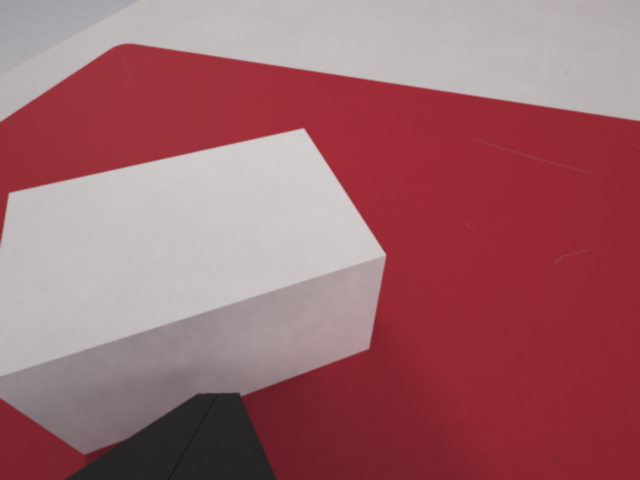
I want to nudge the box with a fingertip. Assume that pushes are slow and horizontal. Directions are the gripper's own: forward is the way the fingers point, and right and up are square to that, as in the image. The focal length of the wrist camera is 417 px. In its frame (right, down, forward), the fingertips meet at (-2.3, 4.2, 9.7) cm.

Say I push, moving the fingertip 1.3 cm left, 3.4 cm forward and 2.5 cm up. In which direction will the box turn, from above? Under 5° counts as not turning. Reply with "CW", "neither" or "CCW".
neither
